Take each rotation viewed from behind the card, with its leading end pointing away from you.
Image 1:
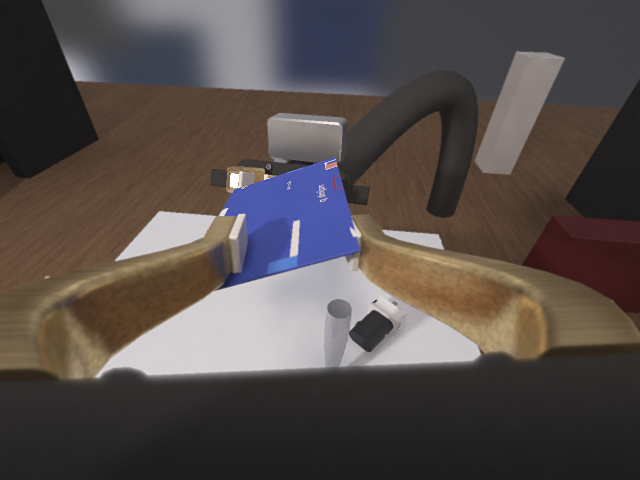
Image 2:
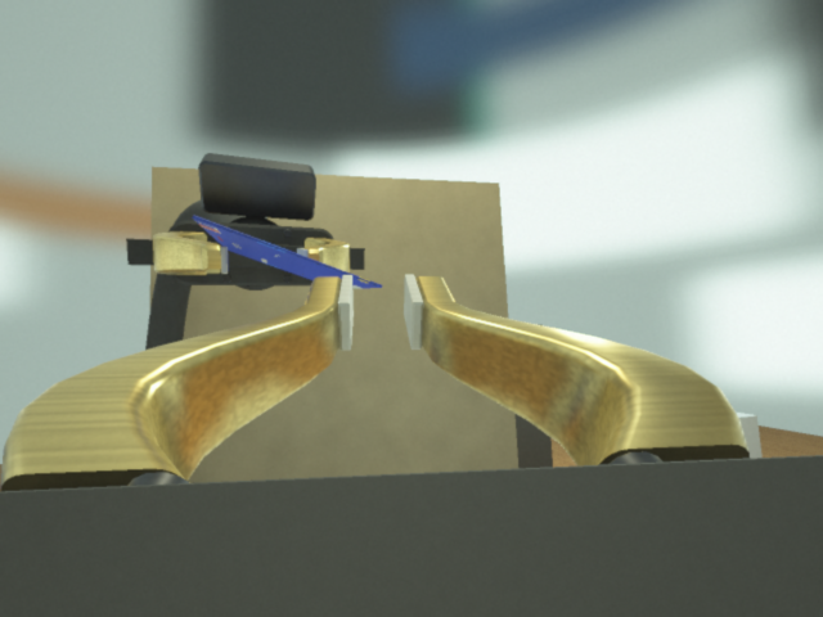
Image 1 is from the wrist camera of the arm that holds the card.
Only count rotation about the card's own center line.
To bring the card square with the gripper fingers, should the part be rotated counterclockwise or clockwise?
Clockwise
